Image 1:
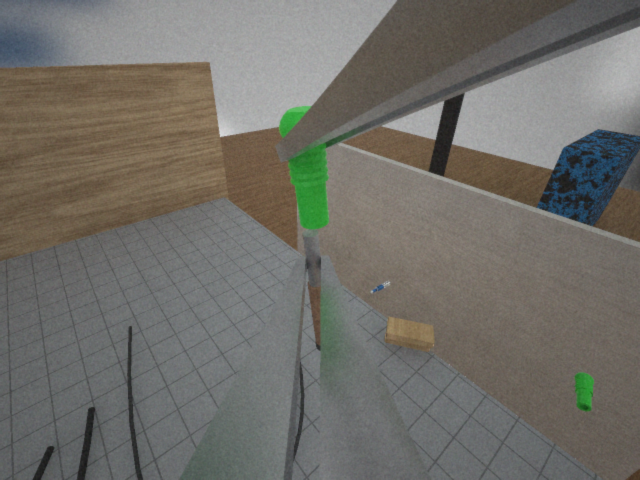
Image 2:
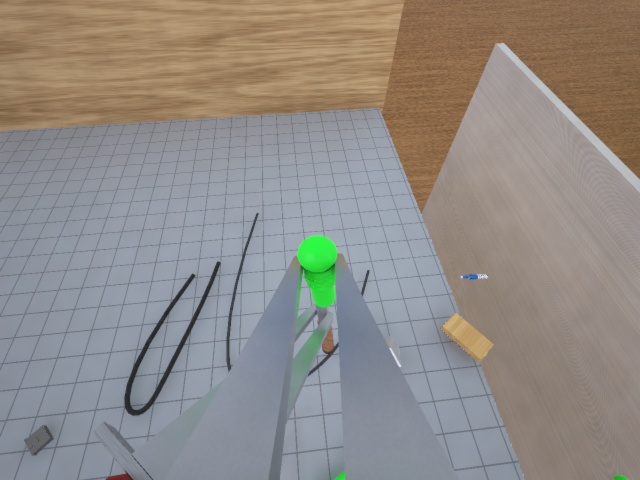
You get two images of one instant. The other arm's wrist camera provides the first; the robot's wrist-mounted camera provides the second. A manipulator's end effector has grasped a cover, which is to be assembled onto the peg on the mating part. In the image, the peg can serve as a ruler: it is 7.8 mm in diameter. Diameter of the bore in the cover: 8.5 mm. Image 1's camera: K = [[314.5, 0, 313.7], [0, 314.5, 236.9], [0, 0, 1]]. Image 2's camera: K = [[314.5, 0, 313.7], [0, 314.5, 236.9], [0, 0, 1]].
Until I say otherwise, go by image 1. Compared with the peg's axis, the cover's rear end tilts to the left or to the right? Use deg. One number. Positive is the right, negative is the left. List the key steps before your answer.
Leading end at [314, 222]
50 mm back along its center line: [301, 113]
If it were straight, that would be at [302, 113]
The difference has a component of 0.7 px to the left
At about 2.51 px/mm, that's 0.7 / 2.51 = 0.3 mm
Its rear end leans asin(0.3 / 50) = 0° that way
So: 0
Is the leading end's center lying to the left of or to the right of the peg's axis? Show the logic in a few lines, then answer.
Leading end at [314, 222], peg at [310, 232]
Gap along the axis ≈ 5.8 mm
Pushed straight on, it lands at [315, 232]
Its miss has a component of 5.6 px to the right
Scale that way ≈ 2.03 px/mm
Offset = 5.6 / 2.03 = 2.8 mm
So: right
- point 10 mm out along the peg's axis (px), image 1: [308, 215]
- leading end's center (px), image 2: [324, 297]
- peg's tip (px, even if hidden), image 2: [320, 299]
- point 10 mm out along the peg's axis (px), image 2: [319, 291]
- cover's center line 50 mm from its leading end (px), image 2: [316, 247]
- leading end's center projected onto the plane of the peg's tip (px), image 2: [324, 301]
